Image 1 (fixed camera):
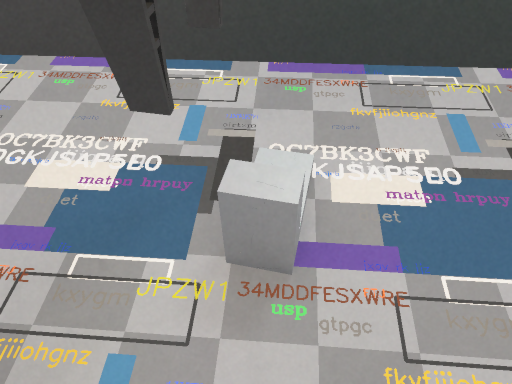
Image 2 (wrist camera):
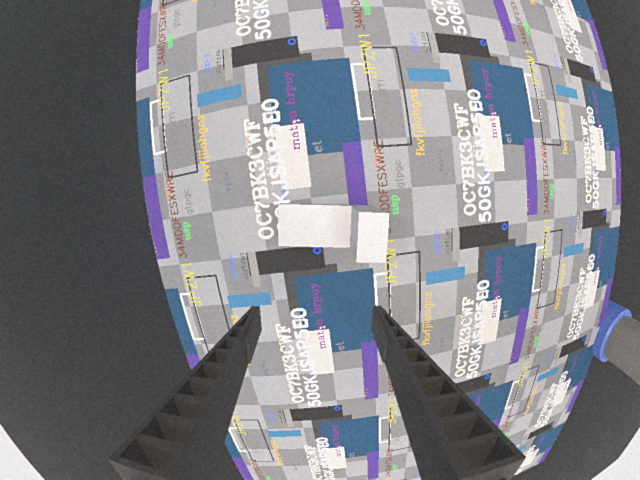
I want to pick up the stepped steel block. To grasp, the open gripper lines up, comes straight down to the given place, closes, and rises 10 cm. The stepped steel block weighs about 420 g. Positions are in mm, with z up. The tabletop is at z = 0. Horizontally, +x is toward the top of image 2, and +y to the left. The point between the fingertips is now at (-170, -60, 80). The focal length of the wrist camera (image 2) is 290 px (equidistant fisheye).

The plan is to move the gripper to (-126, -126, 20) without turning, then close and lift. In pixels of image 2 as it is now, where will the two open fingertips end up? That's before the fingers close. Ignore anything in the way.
(359, 228) and (440, 228)

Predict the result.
A finger hits the stepped steel block on the way in.
